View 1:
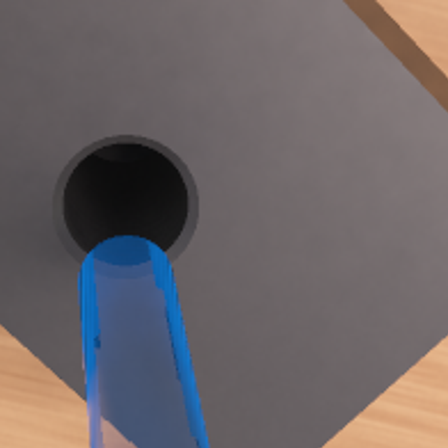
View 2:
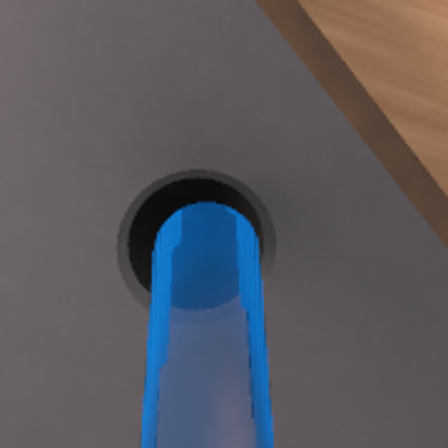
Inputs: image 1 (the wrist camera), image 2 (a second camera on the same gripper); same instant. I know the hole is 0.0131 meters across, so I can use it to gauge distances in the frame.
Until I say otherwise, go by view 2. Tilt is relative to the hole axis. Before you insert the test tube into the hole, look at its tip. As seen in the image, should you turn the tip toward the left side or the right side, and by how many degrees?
The left side, 2 degrees

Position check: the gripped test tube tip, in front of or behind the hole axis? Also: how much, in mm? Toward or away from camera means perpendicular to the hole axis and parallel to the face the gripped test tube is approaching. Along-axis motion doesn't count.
In front, 3 mm

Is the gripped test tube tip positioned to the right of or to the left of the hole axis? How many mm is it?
Right, 1 mm

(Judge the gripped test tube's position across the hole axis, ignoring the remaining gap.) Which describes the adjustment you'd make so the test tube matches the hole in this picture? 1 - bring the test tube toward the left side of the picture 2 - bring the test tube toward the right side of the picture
1

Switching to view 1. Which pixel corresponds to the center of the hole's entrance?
[125, 208]

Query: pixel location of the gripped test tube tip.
[125, 279]

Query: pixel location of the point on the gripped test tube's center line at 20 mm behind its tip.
[135, 352]

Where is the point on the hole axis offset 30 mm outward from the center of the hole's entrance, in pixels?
[128, 309]

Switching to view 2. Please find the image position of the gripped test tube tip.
[206, 251]

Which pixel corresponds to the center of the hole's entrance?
[196, 248]

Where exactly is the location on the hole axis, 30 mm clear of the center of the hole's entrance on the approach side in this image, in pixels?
[208, 360]

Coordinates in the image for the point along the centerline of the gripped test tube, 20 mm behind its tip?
[206, 328]

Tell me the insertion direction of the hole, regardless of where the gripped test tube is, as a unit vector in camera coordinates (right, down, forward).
[0.01, -0.49, 0.87]

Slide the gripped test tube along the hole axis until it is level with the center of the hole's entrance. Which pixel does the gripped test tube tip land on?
[201, 212]

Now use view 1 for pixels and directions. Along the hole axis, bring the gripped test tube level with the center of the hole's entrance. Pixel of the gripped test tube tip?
[124, 241]
